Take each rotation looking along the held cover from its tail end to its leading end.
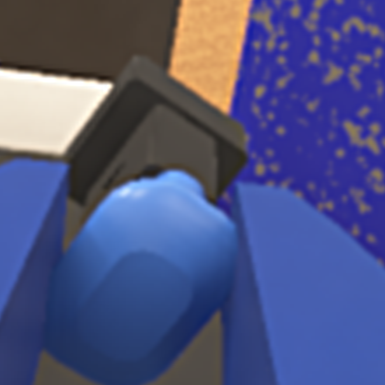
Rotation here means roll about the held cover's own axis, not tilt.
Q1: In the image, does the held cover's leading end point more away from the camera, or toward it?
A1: away

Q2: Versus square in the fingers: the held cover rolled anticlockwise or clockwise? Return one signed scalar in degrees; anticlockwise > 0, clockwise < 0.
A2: -29

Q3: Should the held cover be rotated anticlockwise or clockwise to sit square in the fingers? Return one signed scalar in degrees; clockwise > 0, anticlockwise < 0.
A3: -29
